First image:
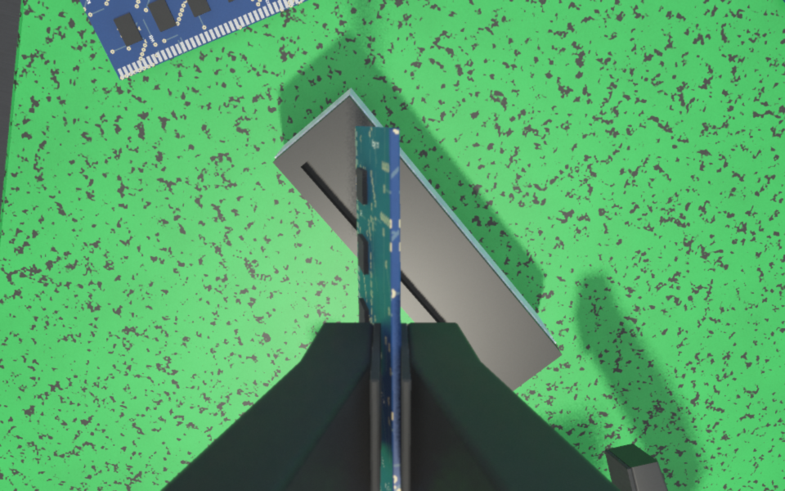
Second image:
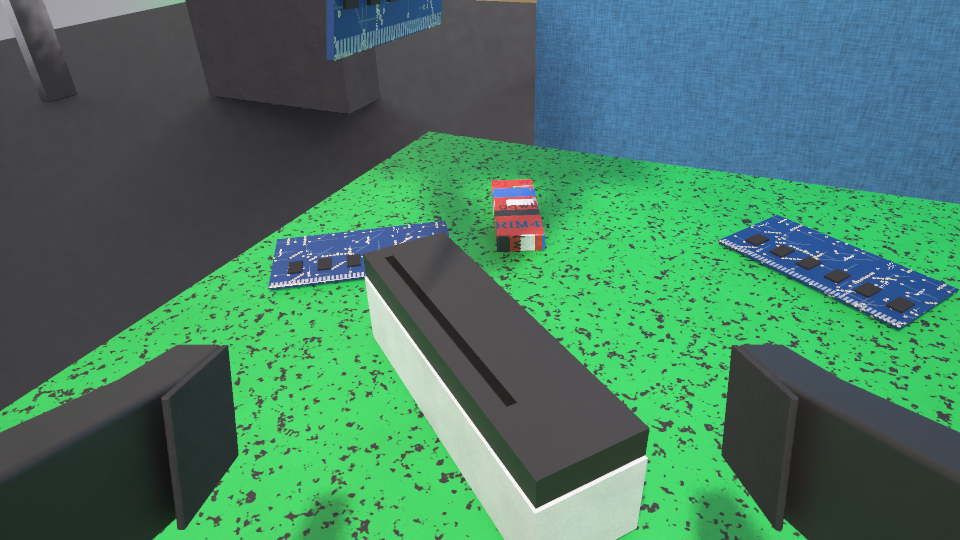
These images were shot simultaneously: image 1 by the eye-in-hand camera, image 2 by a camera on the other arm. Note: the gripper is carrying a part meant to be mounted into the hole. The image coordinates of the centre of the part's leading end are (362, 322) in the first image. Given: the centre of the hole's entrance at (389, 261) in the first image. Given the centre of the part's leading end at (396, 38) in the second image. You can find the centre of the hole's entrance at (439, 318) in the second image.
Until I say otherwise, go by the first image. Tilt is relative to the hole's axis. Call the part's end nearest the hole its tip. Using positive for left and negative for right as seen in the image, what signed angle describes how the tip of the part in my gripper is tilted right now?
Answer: 7°
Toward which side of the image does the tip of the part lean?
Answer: Left
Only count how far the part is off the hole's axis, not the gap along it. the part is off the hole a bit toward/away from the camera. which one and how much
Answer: toward, 12.9 mm
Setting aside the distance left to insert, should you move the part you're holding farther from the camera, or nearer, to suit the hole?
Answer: Farther
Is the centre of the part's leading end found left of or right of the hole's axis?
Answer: Left
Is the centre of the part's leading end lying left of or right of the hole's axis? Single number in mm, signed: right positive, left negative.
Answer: -9.0
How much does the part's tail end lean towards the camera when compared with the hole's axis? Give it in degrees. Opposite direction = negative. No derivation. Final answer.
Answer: +6
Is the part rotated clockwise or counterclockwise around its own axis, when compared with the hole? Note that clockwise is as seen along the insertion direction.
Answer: Clockwise
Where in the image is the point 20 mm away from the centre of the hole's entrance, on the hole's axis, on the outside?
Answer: (392, 280)
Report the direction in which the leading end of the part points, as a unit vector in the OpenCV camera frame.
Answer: [-0.16, -0.17, 0.97]
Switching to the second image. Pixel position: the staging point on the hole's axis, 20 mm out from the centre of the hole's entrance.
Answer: (435, 265)
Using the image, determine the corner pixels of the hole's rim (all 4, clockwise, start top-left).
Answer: (385, 258), (393, 255), (516, 401), (505, 405)
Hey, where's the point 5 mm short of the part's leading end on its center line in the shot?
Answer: (397, 18)
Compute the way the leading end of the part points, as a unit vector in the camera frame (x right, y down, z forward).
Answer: [-0.11, 0.88, 0.45]
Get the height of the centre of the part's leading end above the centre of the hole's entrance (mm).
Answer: 84.1 mm
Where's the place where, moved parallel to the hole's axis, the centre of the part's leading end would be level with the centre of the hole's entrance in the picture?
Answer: (421, 294)
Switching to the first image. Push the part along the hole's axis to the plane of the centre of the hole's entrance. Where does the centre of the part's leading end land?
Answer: (361, 228)
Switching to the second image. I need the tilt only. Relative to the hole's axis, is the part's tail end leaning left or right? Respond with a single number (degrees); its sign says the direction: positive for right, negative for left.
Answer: +8
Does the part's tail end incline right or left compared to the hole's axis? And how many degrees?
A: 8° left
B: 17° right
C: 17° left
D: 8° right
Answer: D
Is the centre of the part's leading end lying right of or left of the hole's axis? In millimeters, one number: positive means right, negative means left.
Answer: -5.5
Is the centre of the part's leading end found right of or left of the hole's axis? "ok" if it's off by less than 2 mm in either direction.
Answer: Left
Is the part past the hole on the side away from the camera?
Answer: Yes
